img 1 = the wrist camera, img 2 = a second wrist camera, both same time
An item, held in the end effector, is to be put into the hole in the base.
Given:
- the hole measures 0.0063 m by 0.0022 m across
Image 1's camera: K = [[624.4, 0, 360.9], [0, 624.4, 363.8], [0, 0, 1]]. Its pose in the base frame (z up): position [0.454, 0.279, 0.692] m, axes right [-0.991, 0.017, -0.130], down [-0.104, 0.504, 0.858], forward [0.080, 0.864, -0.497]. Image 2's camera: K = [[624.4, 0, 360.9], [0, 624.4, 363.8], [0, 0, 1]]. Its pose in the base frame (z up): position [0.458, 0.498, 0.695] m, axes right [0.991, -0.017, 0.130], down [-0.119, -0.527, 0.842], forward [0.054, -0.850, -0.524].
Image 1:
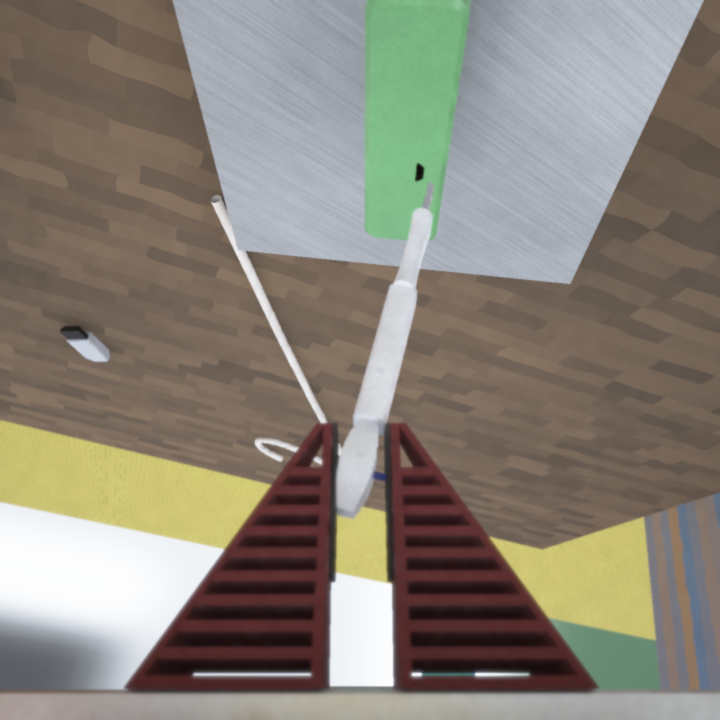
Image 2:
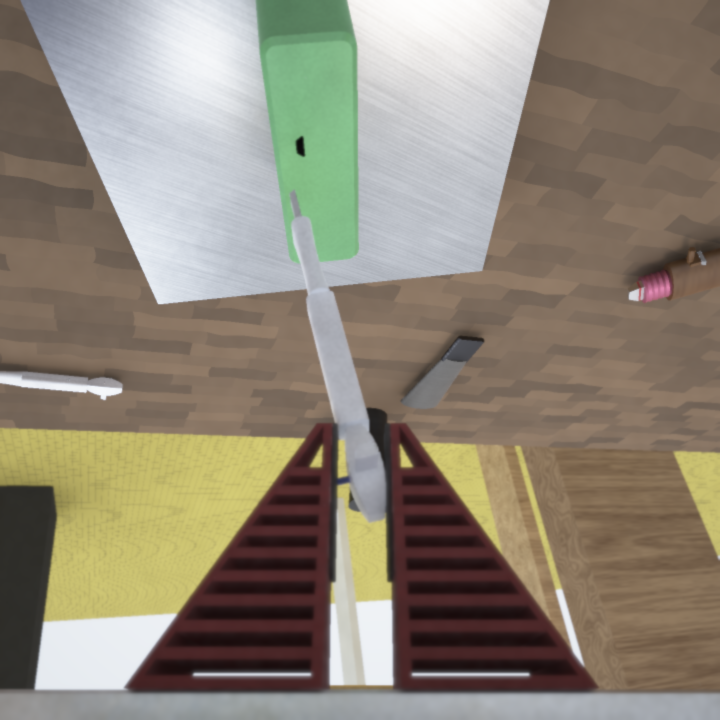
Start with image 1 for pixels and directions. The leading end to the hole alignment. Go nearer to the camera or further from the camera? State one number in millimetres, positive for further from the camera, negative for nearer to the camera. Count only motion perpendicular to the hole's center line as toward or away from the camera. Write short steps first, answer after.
Image 1: leading end at (430, 190), hole at (419, 172)
Image 2: leading end at (292, 198), hole at (300, 146)
Let g be the gap along the axis, d the offset away from image 1's camera, and s the offset to the right in image 1
s ≈ 3.2 mm
In image 1 it looks 3.7 mm out along the axis: 0.68 g + 0.74 d - 0.01 s = 3.7
In image 2 it looks 11.6 mm out along the axis: 0.63 g - 0.78 d - 0.01 s = 11.6
Solving: g = 11.6 mm, d = -5.6 mm
Final answer: 5.6
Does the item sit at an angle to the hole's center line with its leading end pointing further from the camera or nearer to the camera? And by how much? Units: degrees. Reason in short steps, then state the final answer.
Leading end at (430, 190)
50 mm back along its center line: (385, 361)
If it were straight, that would be at (412, 367)
The difference has a component of 1.7 px nearer to the camera
At about 2.49 px/mm, that's 1.7 / 2.49 = 0.7 mm
Its rear end leans asin(0.7 / 50) = 1° that way, so its leading end points further from the camera
Final answer: further, 1°
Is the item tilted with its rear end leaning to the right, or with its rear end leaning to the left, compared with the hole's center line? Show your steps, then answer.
Leading end at (430, 190)
50 mm back along its center line: (385, 361)
If it were straight, that would be at (412, 367)
The difference has a component of 27.2 px to the left
At about 4.94 px/mm, that's 27.2 / 4.94 = 5.5 mm
Its rear end leans asin(5.5 / 50) = 6° that way, so its leading end points to the right
Final answer: left
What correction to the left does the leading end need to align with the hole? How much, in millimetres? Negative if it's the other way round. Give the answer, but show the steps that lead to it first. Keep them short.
Leading end at (430, 190), hole at (419, 172)
Gap along the axis ≈ 11.7 mm
Pushed straight in, it lands at (434, 156)
Its miss has a component of 12.6 px to the right
Scale that way ≈ 3.91 px/mm
Offset = 12.6 / 3.91 = 3.2 mm
Final answer: 3.2
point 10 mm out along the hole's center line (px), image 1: (416, 200)
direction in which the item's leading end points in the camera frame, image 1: [0.24, -0.83, 0.50]
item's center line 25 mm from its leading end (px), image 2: (313, 275)
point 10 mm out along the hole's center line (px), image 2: (303, 174)
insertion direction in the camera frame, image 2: [-0.13, -0.84, 0.52]
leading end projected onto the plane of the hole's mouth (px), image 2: (289, 166)
